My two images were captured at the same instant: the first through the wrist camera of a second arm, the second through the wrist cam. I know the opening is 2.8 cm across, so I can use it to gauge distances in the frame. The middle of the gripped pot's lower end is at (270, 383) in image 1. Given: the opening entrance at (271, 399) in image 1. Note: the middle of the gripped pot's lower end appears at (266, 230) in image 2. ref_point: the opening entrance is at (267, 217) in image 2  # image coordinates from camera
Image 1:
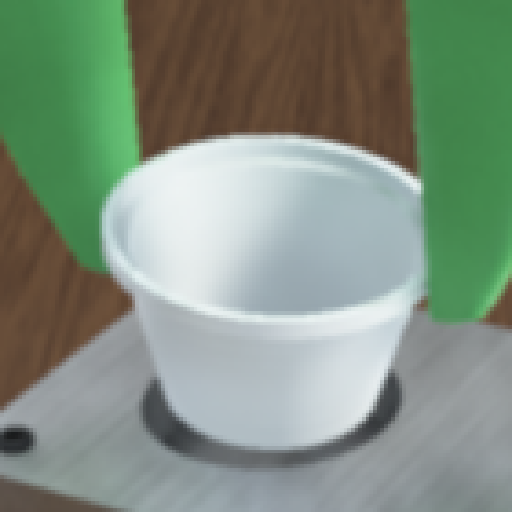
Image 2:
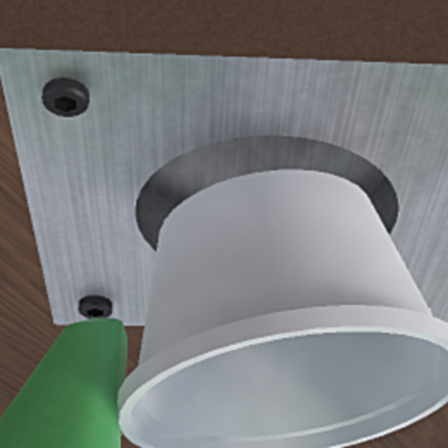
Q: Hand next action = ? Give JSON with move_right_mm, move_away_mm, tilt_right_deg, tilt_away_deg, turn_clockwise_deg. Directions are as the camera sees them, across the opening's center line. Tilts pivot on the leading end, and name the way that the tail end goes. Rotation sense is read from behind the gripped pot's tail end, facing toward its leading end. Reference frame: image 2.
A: {"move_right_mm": 0.1, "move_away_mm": 0.2, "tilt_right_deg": -7, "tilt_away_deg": -3, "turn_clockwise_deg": 0}
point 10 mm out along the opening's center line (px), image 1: (265, 315)
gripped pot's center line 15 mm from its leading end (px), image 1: (274, 263)
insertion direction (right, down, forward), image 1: [0.03, 0.80, 0.60]
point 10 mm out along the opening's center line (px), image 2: (269, 299)
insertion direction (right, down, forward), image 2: [-0.02, -0.88, 0.47]
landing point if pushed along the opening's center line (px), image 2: (266, 216)
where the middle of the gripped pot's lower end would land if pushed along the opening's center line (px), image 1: (271, 398)
